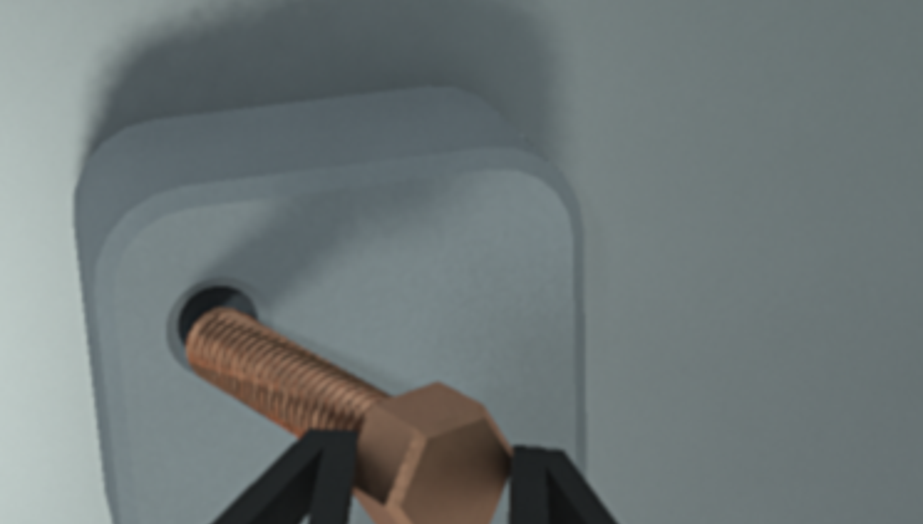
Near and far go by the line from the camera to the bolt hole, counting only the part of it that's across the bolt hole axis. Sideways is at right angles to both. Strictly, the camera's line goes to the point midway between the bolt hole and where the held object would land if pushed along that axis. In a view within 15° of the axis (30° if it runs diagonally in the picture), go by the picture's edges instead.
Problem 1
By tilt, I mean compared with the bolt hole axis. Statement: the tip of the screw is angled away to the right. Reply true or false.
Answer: false
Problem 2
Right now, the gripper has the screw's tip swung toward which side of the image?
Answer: Left
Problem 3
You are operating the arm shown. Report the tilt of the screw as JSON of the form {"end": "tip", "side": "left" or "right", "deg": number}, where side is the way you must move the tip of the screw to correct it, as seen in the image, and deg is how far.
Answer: {"end": "tip", "side": "right", "deg": 21}
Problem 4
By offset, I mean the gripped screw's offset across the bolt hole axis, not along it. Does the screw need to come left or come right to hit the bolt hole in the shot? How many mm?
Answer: Right, 1 mm
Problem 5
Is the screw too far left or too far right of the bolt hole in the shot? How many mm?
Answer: Left, 1 mm
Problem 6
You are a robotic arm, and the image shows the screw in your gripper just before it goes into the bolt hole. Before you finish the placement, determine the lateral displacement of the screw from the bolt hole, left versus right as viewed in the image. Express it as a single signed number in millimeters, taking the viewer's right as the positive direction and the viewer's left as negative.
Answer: -1 mm
